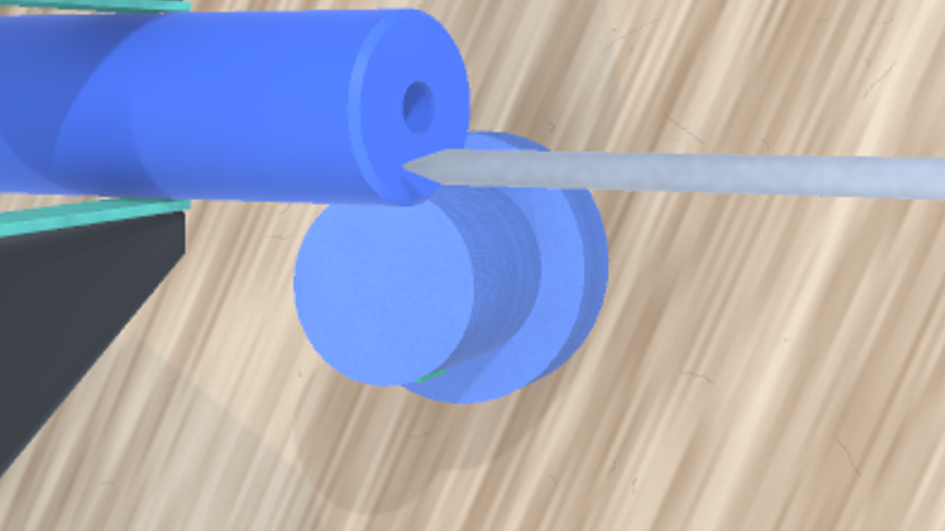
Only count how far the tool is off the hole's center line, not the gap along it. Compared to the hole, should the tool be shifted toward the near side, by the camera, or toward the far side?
Toward the far side, 2.0 mm.
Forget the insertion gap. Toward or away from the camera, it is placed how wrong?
Too much toward the camera
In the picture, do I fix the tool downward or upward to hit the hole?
Fix it upward in the picture.
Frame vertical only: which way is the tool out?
Toward the bottom
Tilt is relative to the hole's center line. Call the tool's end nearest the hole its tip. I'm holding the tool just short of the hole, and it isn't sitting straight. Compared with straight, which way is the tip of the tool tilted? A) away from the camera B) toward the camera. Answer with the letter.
A
